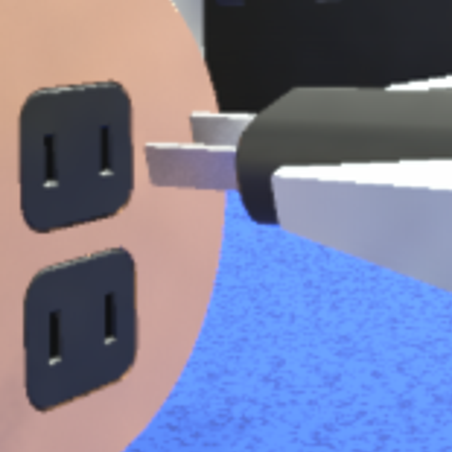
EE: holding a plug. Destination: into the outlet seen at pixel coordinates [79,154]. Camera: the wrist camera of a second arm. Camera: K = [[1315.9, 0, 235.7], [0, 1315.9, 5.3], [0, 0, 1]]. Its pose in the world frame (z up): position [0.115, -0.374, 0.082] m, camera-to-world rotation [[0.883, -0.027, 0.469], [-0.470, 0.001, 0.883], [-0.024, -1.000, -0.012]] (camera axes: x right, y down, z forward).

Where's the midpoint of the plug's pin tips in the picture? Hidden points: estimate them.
(171, 147)
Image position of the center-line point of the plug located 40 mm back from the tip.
(414, 161)
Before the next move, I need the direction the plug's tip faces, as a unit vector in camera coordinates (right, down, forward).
[-0.86, 0.01, 0.51]
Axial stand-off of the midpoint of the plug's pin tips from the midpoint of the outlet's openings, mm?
9.3 mm
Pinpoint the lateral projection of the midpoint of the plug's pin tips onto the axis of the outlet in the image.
(128, 157)
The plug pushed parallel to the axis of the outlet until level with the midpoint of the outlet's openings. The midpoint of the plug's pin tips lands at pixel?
(123, 145)
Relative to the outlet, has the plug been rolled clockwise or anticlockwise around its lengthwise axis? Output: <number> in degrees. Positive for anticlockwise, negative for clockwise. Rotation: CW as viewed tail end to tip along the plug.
15
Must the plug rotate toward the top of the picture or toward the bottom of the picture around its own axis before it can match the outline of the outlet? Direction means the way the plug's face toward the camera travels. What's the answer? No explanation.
Up
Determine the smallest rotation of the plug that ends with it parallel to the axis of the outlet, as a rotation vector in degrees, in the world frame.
[0, 0, -3]
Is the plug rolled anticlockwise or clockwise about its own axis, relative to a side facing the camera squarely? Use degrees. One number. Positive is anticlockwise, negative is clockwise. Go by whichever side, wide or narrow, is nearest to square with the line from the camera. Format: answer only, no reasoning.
23
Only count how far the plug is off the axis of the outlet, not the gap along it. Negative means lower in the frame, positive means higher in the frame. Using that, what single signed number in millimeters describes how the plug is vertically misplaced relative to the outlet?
+1.8 mm
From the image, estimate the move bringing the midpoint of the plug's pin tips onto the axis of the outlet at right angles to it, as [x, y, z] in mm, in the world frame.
[-9.2, -5.0, -0.2]
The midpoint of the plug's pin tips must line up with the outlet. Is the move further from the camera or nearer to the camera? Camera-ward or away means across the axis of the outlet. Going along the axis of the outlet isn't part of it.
Nearer
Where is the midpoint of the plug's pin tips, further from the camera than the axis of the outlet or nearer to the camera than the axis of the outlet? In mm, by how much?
Further, 10.3 mm
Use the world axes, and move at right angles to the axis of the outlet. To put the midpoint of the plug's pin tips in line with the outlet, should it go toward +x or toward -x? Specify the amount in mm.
-x, 9.2 mm
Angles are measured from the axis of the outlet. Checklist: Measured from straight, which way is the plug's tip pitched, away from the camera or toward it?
The tip is pitched 3° toward the camera.
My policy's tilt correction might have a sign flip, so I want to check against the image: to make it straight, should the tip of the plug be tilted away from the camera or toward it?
The tip should be tilted away from the camera.
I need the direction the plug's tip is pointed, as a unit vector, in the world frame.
[-0.52, 0.86, 0.01]
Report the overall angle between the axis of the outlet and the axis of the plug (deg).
3°
